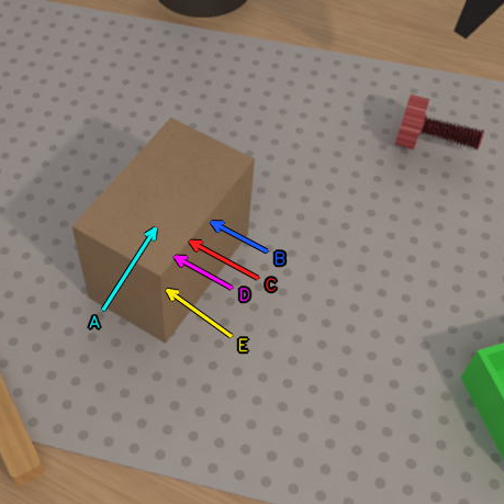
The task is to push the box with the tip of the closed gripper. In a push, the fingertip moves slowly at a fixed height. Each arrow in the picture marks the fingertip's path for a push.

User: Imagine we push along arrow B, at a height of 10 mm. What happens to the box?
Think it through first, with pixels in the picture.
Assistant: The push goes from [266, 251] to [212, 222].
In the picture, it goes mostly left.
The center of mass is at [168, 231]. Projected to the push's height, it's at [169, 257].
The push's line passes above the center of mass.
Pushing left, above the center of mass, turns it counterclockwise.
Answer: It slides, and turns counterclockwise by about 20° (seen from above).
